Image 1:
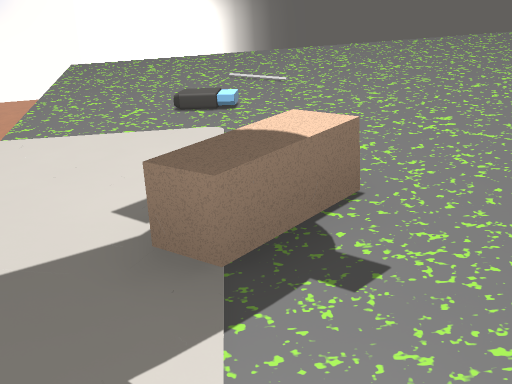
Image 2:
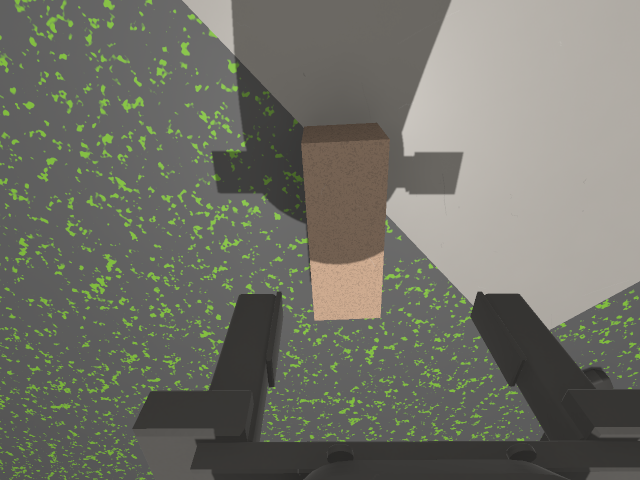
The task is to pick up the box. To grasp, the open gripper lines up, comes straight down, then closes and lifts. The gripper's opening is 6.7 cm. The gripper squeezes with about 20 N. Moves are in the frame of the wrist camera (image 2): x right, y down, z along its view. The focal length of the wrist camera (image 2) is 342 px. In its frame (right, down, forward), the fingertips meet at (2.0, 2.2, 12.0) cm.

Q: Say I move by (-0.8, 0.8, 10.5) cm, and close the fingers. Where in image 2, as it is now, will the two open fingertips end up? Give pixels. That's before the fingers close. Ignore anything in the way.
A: (288, 286) and (390, 286)

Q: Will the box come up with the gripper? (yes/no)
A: yes
